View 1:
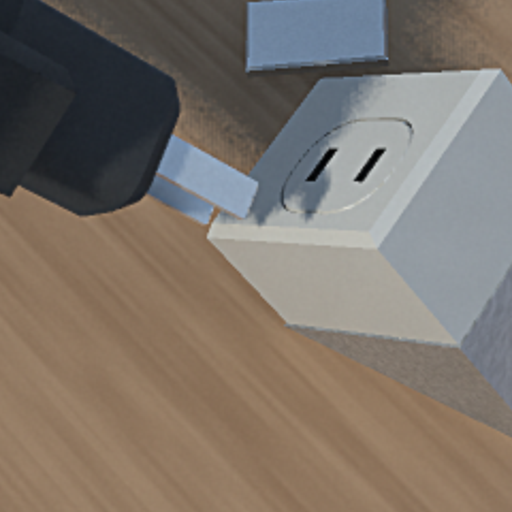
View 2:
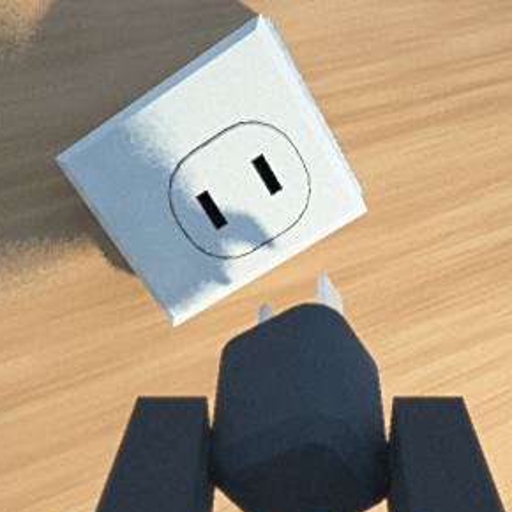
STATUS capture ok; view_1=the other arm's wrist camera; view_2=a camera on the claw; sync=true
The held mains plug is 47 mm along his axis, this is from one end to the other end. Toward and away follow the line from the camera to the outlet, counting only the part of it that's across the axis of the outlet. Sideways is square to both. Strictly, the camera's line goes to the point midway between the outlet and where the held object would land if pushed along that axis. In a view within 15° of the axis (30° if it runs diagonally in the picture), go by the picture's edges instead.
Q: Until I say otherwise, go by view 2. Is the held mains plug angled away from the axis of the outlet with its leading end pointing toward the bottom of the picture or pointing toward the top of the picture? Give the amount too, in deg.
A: up, 18 deg
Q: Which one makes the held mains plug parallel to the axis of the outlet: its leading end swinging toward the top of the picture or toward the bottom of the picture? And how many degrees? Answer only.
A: down, 18 deg
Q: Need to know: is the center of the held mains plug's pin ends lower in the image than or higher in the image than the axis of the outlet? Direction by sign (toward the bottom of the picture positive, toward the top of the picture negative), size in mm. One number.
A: 17.5
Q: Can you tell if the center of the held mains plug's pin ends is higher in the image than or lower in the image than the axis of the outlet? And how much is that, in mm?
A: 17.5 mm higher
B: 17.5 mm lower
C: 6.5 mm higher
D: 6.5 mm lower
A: B
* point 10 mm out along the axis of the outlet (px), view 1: [310, 122]
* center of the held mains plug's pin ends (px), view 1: [231, 205]
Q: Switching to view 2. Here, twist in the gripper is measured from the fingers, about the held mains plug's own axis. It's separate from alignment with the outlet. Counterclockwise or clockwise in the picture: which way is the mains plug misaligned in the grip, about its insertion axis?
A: counterclockwise
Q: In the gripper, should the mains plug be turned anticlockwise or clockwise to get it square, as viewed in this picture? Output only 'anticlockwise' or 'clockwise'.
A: clockwise
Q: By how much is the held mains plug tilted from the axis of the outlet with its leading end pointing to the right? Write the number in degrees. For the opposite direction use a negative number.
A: 0
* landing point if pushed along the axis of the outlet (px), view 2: [300, 282]
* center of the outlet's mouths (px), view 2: [239, 192]
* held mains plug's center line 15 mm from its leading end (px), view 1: [150, 161]
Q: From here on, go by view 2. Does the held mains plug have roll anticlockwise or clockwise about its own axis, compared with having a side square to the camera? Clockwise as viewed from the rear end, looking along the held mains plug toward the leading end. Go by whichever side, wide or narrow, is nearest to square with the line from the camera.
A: anticlockwise
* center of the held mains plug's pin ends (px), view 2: [300, 301]
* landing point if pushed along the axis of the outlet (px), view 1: [281, 260]
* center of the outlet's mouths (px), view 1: [345, 164]
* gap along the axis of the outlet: 13.1 mm
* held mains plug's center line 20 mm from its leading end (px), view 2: [300, 370]
